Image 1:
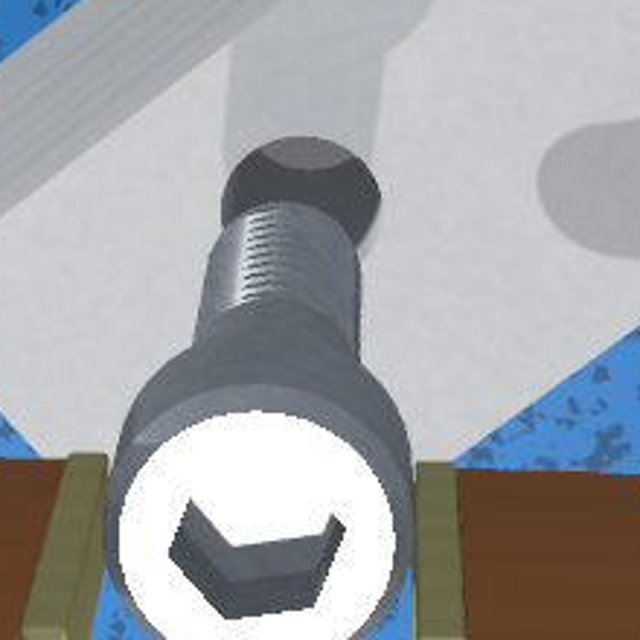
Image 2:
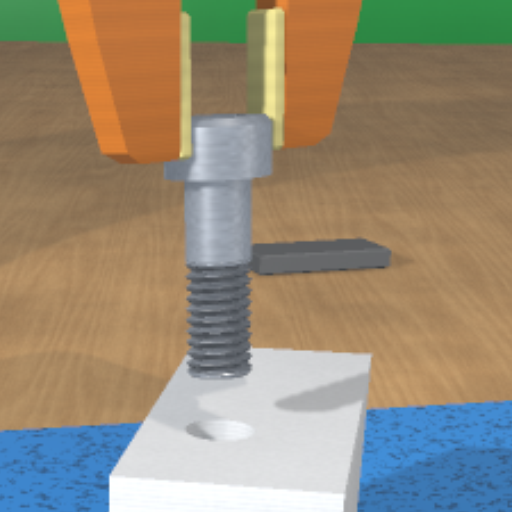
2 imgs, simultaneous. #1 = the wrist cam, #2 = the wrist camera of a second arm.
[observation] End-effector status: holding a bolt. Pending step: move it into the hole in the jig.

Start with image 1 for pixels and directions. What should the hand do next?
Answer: Tilt the bolt's back end 5 degrees away from the viewer, pivoting on its leading end. Shift the bolt 0.7 mm to the right. Then push it straight in.
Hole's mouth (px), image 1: (301, 212)
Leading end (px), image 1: (284, 272)
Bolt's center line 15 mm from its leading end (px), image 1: (271, 393)
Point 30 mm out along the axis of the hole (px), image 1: (280, 508)
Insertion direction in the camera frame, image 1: [0.00, -0.24, 0.97]
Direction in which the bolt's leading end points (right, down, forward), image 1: [0.00, -0.17, 0.99]
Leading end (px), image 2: (219, 373)
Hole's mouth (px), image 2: (220, 430)
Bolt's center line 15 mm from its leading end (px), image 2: (218, 245)
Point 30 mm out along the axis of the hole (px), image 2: (232, 176)
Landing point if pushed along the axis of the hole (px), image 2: (216, 431)
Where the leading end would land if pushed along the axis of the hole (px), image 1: (289, 213)
